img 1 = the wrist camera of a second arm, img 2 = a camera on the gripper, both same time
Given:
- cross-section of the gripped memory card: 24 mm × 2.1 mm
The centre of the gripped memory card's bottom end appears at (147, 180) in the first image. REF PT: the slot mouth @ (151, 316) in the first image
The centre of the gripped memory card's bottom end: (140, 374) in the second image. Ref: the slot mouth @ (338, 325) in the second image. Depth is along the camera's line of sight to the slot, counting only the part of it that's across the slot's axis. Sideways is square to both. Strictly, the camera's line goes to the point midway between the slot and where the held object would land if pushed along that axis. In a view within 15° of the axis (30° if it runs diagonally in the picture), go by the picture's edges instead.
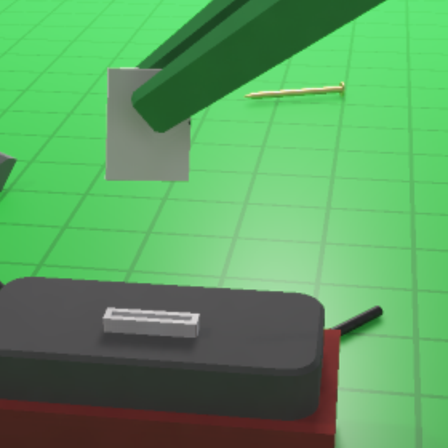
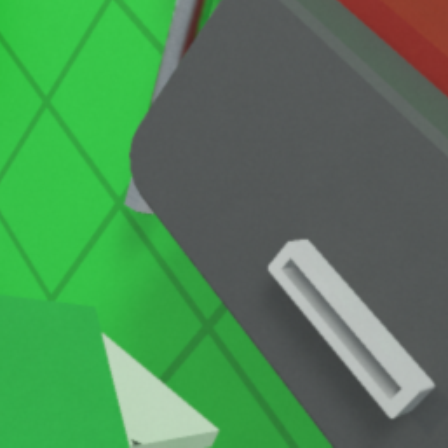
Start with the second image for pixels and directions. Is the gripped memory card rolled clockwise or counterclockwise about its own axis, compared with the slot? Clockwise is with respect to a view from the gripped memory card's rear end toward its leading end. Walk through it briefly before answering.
Across its leading end, its midline runs from (137, 381) to (144, 367)
Matched to the slot, that would run from (135, 379) to (145, 368)
So it's rolled about 17° counterclockwise
So: counterclockwise
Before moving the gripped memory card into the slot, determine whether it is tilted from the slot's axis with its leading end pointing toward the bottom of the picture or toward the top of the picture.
down
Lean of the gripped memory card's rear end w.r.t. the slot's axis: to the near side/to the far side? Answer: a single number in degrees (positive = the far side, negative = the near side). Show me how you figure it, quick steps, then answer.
If it were straight, the gripped memory card would be seen about 45° from end-on
It's seen about 34° from end-on
Its rear end leans 45 - 34 = 11° to the near side, so its leading end points to the far side
So: -11
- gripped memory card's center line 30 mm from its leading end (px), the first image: (150, 76)
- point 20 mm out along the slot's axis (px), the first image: (149, 256)
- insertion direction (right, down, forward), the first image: [0.01, 0.92, 0.39]
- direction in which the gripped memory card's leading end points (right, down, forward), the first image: [-0.04, 0.98, 0.19]
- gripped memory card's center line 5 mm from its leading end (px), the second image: (117, 376)
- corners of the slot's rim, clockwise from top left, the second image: (290, 257), (402, 388), (390, 400), (280, 269)
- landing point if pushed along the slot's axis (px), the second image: (337, 323)
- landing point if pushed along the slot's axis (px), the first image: (150, 315)
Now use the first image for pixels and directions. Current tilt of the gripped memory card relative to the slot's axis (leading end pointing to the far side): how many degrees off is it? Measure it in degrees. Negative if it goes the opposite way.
-12
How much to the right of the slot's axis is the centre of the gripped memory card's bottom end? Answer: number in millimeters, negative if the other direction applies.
-0.2
